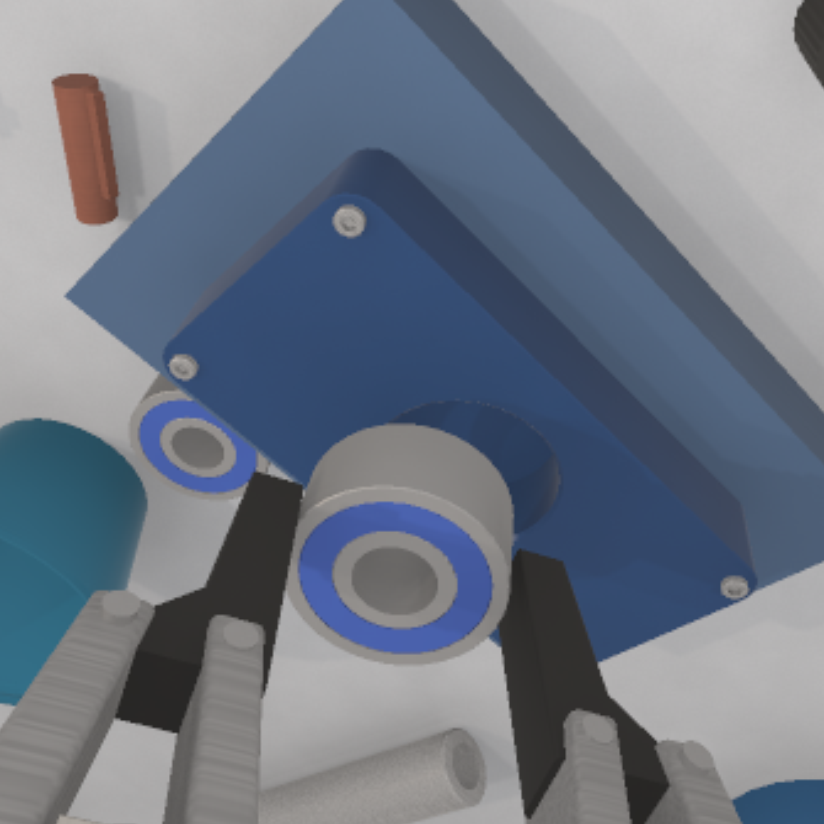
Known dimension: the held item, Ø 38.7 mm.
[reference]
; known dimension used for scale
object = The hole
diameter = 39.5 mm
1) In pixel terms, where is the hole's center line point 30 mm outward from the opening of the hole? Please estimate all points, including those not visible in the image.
(444, 591)
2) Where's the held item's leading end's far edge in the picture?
(394, 590)
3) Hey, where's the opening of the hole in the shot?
(464, 477)
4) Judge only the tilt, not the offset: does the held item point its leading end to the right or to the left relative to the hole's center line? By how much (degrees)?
left, 1°
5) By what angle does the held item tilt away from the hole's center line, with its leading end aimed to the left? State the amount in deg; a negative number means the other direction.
1
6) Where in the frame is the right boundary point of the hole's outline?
(556, 497)
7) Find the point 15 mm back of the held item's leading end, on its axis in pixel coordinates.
(397, 567)
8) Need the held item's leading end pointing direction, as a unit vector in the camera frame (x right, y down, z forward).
[0.11, -0.44, 0.89]
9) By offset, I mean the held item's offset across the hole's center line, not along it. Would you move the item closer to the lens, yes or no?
No
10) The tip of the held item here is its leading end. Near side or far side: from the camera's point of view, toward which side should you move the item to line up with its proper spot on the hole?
Far side
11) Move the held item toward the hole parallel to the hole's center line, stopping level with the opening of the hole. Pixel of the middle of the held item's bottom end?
(426, 438)
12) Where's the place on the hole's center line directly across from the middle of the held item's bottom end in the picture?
(451, 553)
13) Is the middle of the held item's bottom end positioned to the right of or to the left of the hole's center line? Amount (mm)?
left, 9.3 mm
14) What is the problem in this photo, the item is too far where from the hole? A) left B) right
A
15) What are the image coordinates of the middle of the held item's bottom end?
(408, 512)
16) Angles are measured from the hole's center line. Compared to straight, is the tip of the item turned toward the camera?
No
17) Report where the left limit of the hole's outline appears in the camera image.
(372, 458)
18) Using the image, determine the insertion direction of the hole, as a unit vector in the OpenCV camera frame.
[0.15, -0.55, 0.82]
